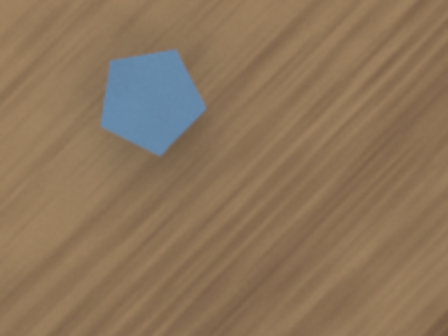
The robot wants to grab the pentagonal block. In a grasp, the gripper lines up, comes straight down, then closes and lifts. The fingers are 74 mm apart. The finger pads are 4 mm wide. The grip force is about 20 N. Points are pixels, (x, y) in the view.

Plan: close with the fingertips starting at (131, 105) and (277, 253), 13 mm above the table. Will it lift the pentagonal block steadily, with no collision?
No
